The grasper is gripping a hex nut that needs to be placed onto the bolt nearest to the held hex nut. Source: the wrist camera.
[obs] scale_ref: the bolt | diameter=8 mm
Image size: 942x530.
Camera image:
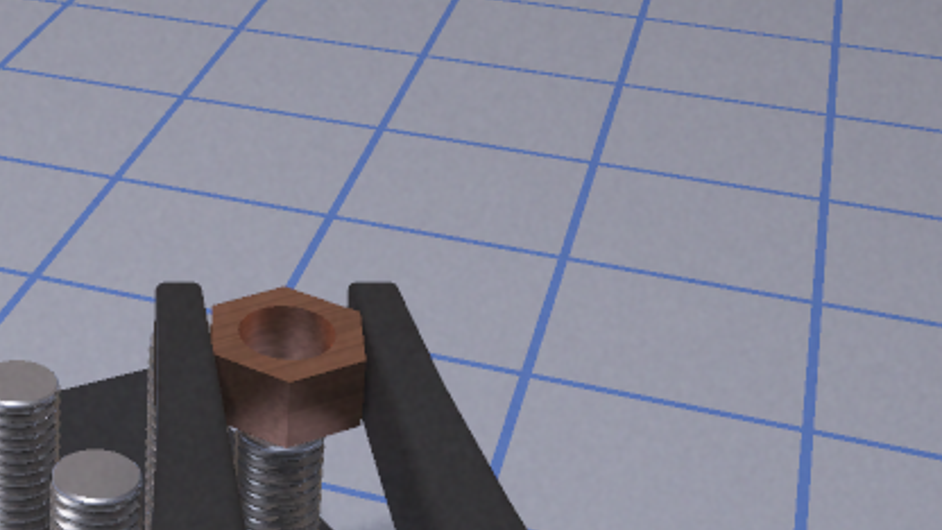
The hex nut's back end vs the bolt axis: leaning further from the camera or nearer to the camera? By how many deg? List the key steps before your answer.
Lower end at [283, 399]
10 mm back along its center line: [288, 300]
If it were straight, that would be at [288, 297]
The difference has a component of 3.1 px nearer to the camera
At about 5.78 px/mm, that's 3.1 / 5.78 = 0.5 mm
Its back end leans asin(0.5 / 10) = 3° that way, so its lower end points further from the camera
So: nearer, 3 deg
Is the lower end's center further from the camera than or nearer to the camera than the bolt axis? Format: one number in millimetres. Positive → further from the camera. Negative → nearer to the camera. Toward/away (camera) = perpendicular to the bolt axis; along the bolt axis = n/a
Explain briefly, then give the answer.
Lower end at [283, 399], bolt at [280, 424]
Gap along the axis ≈ 3.8 mm
Pushed straight on, it lands at [281, 436]
Its miss has a component of 12.1 px nearer to the camera
Scale that way ≈ 6.29 px/mm
Offset = 12.1 / 6.29 = 1.9 mm
So: -1.9
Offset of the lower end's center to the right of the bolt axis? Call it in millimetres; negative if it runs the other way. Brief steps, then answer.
Lower end at [283, 399], bolt at [280, 424]
Gap along the axis ≈ 3.8 mm
Pushed straight on, it lands at [281, 436]
Its miss has a component of 1.9 px to the right
Scale that way ≈ 11.52 px/mm
Offset = 1.9 / 11.52 = 0.2 mm
So: 0.2
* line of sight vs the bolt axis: 58 deg
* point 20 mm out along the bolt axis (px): [290, 220]
